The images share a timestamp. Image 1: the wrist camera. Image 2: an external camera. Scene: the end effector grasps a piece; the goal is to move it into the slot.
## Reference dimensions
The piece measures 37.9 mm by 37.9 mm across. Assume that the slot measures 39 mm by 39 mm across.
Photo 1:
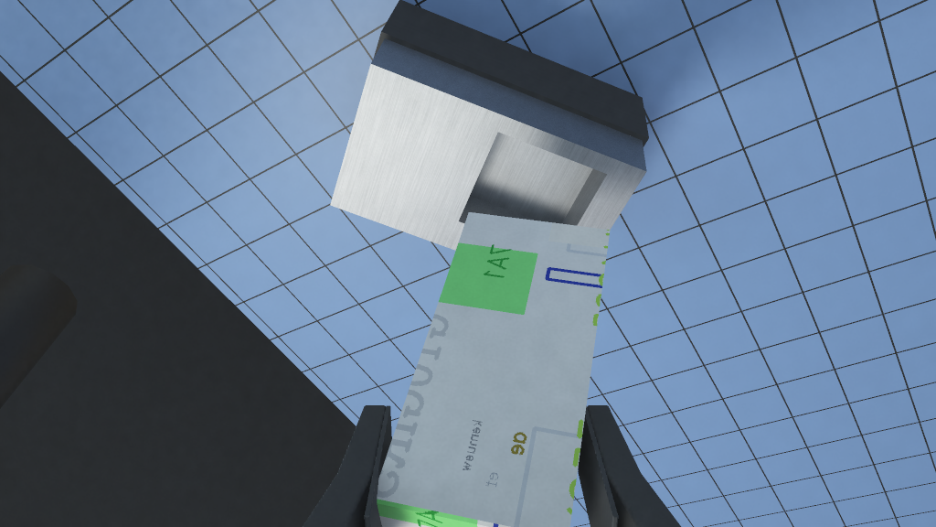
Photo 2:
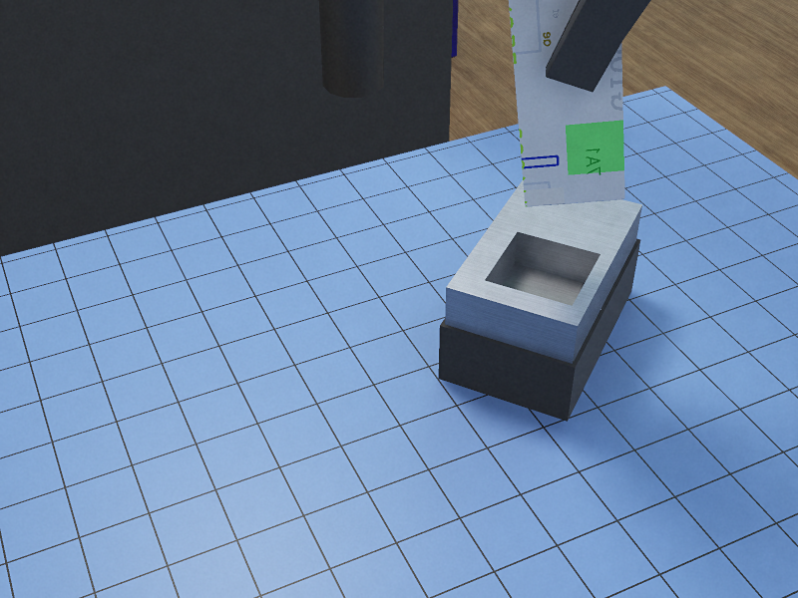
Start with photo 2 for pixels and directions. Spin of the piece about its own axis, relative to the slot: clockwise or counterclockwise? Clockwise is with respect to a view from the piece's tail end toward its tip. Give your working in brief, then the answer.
Across its tip, its midline runs from [526, 185] to [619, 178]
Matched to the slot, that would run from [529, 177] to [617, 185]
So it's rolled about 21° counterclockwise
=> Counterclockwise
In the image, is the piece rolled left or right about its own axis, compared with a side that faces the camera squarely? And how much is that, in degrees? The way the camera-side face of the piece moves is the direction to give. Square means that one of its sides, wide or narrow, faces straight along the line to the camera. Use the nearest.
Right, 1°
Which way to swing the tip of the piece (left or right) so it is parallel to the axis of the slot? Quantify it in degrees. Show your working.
Tip at [572, 181]
50 mm back along its center line: [566, 62]
If it were straight, that would be at [586, 67]
The difference has a component of 20.4 px left
At about 2.73 px/mm, that's 20.4 / 2.73 = 7.5 mm
Its tail end leans asin(7.5 / 50) = 9° that way, so its tip points right
=> Left, 9°
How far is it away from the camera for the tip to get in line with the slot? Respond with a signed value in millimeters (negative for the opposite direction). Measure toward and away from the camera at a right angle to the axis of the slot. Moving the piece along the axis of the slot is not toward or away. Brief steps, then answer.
Photo 2: tip at [572, 181], slot at [543, 267]
Photo 1: tip at [536, 267], slot at [529, 198]
Let g be the gap along the axis, d the offset away from photo 2's camera, and s the offset to the right in photo 2
s ≈ 7.9 mm
In photo 2 it looks 35.1 mm out along the axis: 0.79 g + 0.61 d - 0.01 s = 35.1
In photo 1 it looks 3.6 mm across the axis (right is positive): -1.0 d + 0.06 s = 3.6
Solving: g = 46.9 mm, d = -3.1 mm
=> +3.1
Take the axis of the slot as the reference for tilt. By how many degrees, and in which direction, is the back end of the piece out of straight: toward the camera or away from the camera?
6°, away from the camera
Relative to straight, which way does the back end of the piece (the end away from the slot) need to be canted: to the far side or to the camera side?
Camera side
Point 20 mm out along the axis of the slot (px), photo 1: [526, 232]
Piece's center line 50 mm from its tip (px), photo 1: [502, 418]
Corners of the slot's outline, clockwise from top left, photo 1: [498, 131], [607, 174], [558, 257], [458, 221]
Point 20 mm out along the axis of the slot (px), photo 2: [547, 229]
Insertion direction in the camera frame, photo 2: [0.01, 0.77, 0.64]
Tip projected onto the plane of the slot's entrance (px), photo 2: [561, 273]
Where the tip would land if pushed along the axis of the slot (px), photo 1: [542, 180]
